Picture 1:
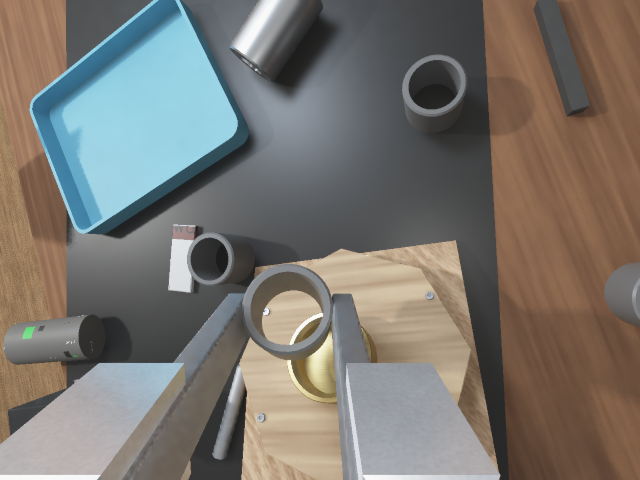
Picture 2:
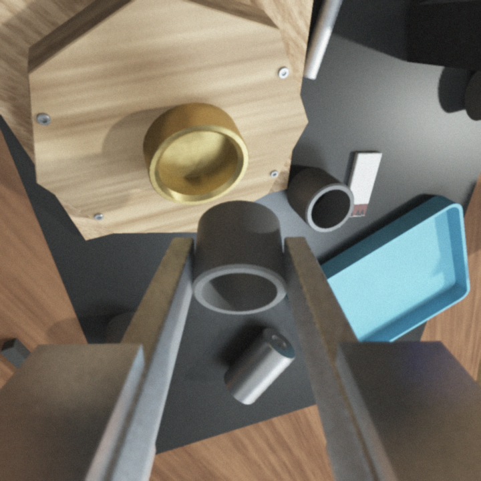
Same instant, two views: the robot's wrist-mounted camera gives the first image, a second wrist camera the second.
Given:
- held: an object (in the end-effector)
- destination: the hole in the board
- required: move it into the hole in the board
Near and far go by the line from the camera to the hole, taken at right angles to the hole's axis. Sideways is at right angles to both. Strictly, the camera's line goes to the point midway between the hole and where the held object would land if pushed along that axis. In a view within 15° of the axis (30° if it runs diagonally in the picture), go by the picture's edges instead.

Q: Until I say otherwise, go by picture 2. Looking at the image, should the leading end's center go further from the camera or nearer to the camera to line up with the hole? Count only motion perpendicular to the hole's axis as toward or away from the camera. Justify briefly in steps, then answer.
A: Picture 2: leading end at (238, 229), hole at (200, 169)
Picture 1: leading end at (292, 320), hole at (327, 355)
Let g be the gap along the axis, d the offset away from picture 2's camera, and s the offset to the right in picture 2
s ≈ 5.4 mm
In picture 2 it looks 26.3 mm out along the axis: 0.69 g + 0.72 d - 0.02 s = 26.3
In picture 1 it looks -6.0 mm across the axis (down is positive): -0.78 d + 0.62 s = -6.0
Solving: g = 25.8 mm, d = 12.0 mm
So: Nearer
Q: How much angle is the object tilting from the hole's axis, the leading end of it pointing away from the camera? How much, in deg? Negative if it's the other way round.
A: +7
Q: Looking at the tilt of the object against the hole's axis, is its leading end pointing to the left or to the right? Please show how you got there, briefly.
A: Leading end at (238, 229)
20 mm back along its center line: (239, 273)
If it were straight, that would be at (256, 272)
The difference has a component of 15.9 px to the left
At about 2.83 px/mm, that's 15.9 / 2.83 = 5.6 mm
Its tail end leans asin(5.6 / 20) = 16° that way, so its leading end points to the right
So: Right
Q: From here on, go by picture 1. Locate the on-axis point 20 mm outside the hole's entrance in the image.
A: (314, 348)
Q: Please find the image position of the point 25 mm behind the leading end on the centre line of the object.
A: (287, 308)
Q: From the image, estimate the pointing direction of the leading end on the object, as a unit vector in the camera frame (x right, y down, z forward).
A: [0.00, 0.36, 0.93]
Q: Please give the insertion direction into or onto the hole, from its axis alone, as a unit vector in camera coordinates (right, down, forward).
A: [0.30, 0.41, 0.86]
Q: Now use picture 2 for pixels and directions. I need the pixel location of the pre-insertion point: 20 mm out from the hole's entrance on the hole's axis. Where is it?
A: (214, 205)
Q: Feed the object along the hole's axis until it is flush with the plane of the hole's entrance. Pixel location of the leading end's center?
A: (220, 184)
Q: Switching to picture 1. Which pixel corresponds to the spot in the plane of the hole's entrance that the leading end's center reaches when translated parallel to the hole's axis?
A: (312, 332)
